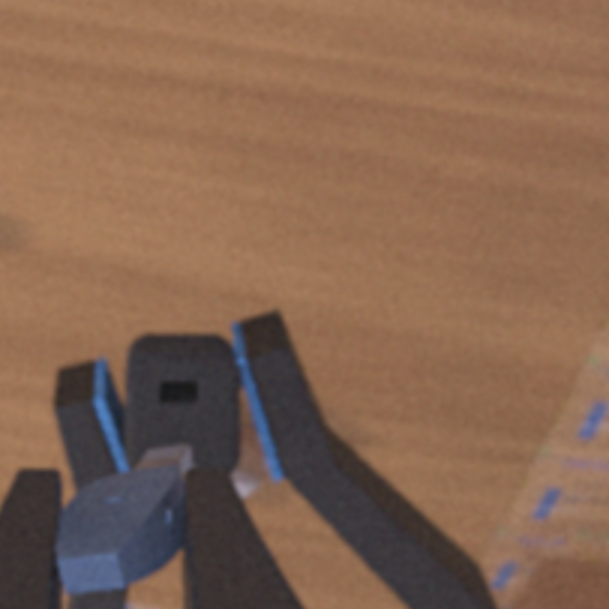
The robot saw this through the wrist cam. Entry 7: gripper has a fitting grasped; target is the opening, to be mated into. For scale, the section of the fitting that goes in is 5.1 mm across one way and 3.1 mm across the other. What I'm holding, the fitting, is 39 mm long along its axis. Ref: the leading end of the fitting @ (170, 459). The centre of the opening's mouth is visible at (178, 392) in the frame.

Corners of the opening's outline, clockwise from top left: (159, 380), (198, 380), (197, 403), (159, 403)
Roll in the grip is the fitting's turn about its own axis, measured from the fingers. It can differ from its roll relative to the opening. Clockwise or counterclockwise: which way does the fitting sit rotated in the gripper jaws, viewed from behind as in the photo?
Counterclockwise
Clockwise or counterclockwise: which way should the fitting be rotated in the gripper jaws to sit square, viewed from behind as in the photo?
Clockwise
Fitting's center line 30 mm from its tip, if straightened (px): (176, 541)
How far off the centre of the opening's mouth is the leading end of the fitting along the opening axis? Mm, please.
Can't tell exactly from nearly end-on: about 15 to 34 mm. A side view would settle it.
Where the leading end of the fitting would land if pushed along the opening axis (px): (166, 401)
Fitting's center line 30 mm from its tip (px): (114, 540)
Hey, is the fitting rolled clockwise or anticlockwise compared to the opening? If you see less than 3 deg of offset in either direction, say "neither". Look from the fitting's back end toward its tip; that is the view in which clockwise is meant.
Anticlockwise
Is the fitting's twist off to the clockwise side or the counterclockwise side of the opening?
counterclockwise
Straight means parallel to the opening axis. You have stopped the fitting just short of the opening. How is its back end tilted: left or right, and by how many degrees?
Left, 11°
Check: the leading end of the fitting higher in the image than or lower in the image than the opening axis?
Lower
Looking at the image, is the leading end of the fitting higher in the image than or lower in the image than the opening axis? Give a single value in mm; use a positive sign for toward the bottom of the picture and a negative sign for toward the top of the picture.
1.3
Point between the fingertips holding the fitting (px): (123, 507)
